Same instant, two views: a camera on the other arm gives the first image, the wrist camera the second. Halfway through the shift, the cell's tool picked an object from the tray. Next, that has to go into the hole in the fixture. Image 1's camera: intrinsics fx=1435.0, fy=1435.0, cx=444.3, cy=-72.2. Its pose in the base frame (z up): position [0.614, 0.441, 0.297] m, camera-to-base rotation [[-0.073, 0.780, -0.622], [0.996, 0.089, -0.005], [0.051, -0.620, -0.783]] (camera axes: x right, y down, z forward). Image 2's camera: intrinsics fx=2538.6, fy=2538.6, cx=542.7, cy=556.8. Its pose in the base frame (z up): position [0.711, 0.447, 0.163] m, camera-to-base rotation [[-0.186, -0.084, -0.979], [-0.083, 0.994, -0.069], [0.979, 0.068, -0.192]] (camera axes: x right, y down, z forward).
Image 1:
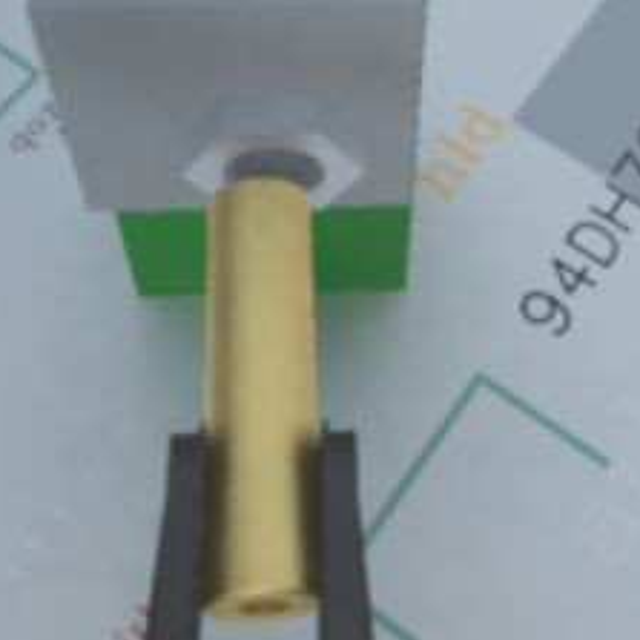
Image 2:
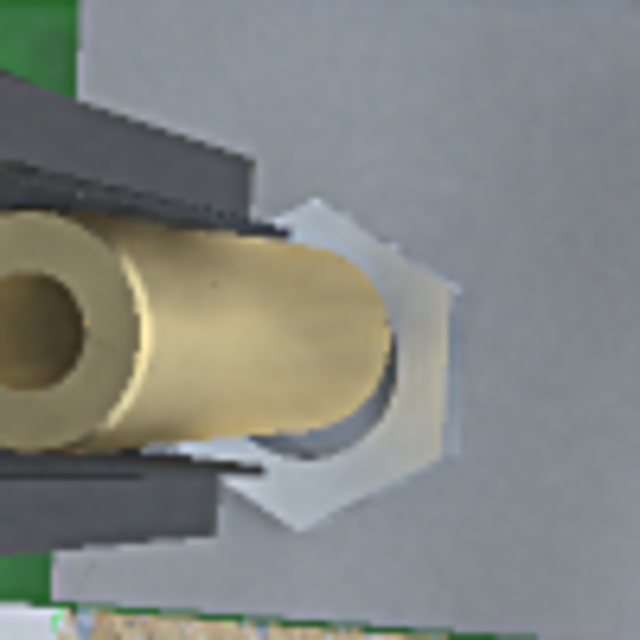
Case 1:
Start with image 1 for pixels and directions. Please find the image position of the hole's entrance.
(274, 174)

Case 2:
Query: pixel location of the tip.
(259, 203)

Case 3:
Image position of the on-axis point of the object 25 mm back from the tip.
(260, 365)

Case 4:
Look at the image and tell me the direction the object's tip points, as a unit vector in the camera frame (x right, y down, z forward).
[-0.09, -0.78, 0.62]

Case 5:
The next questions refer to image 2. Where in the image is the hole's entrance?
(306, 365)

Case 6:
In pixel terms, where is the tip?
(300, 337)

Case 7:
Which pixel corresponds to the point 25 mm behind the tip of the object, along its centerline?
(199, 335)

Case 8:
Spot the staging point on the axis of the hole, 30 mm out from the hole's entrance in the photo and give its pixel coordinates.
(185, 350)

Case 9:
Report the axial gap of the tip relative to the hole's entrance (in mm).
5.4 mm

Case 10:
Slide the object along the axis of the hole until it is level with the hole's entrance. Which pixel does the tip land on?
(318, 340)

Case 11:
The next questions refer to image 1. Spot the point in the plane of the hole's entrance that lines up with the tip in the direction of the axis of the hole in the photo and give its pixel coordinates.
(260, 171)

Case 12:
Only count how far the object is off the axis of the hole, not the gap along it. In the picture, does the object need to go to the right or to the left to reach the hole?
It needs to go to the right.

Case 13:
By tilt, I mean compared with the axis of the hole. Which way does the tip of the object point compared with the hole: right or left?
Left

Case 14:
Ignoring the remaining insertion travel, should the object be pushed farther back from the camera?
Yes.

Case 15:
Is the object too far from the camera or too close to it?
Too close to the camera, by 0.9 mm.

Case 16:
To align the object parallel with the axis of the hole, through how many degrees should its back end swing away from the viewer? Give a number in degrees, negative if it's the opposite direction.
+0.4
